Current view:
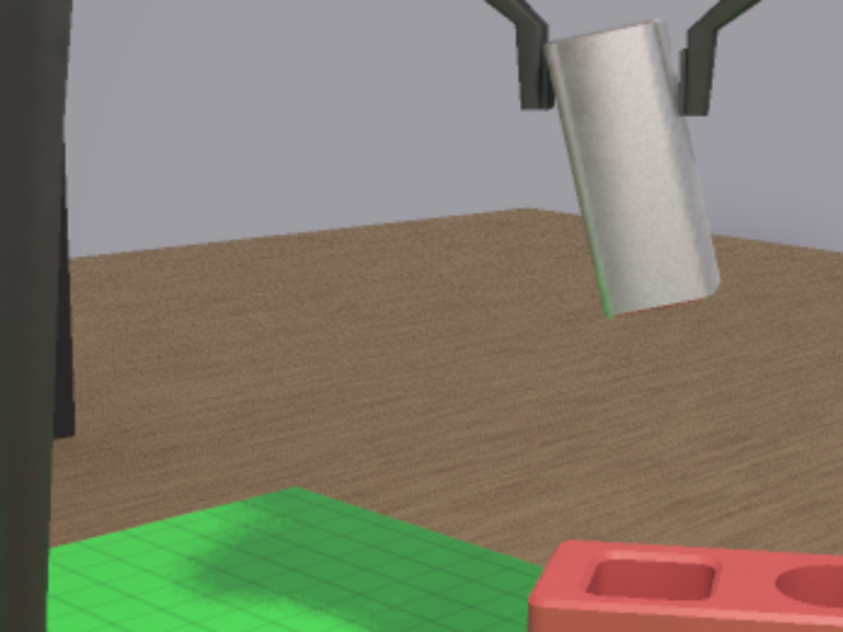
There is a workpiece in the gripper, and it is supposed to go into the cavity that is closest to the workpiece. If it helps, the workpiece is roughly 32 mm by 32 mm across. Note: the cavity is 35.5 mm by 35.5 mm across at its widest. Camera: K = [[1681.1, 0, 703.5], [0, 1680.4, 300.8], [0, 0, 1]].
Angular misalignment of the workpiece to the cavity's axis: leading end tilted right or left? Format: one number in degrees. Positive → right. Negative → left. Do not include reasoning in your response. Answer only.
14
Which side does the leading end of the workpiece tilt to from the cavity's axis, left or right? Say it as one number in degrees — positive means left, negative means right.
-14
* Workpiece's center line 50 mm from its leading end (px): (626, 129)
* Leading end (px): (663, 300)
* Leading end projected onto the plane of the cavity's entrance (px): (656, 566)
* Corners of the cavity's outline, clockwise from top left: (600, 551), (717, 558), (707, 599), (582, 592)
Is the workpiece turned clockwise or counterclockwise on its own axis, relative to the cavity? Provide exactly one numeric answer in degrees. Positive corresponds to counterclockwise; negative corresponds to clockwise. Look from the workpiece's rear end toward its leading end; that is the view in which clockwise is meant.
0
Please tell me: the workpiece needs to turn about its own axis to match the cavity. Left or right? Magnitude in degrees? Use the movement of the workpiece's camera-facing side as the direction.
0°
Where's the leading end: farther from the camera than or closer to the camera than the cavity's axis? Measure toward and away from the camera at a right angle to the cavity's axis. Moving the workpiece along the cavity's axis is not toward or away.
Farther
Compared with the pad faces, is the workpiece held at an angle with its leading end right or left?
Right
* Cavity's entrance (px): (652, 574)
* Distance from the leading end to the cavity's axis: 7.5 mm
